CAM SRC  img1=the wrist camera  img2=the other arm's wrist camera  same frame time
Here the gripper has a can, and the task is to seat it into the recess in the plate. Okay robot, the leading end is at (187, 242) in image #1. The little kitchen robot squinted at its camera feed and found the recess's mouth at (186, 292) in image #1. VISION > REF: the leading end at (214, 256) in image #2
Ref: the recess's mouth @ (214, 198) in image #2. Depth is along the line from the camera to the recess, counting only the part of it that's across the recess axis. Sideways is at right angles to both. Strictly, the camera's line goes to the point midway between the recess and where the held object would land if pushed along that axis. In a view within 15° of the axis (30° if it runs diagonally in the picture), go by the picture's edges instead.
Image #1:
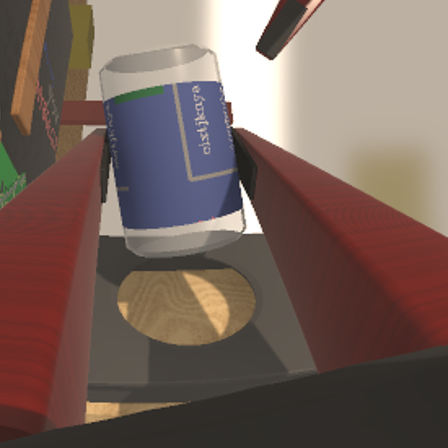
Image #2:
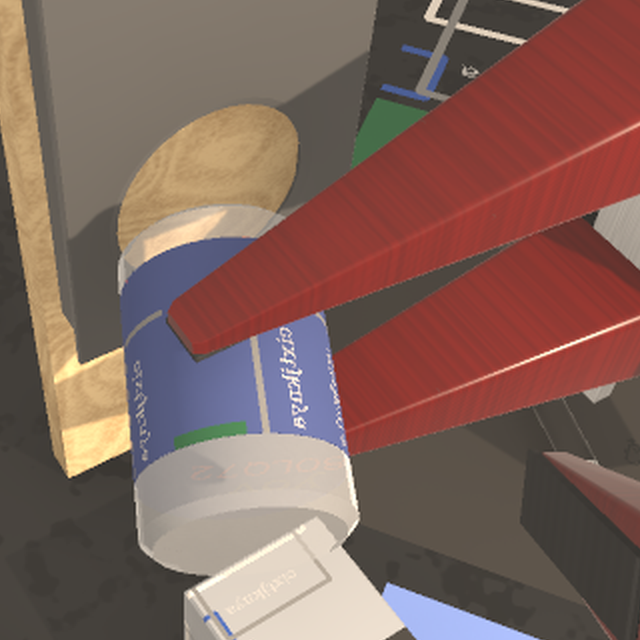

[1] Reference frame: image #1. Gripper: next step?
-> Tilt the can's back end 12 degrees to the right and 23 degrees toward the viewer, pivoting on its leading end. Move the can 7.7 mm toward the viewer. Then slide it straight in.
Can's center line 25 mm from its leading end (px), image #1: (173, 159)
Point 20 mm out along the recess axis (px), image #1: (190, 238)
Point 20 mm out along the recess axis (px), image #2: (271, 266)
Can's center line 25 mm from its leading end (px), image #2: (229, 377)
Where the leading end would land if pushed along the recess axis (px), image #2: (179, 212)
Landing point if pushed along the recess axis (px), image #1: (185, 276)
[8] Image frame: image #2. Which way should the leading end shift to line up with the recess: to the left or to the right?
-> Right
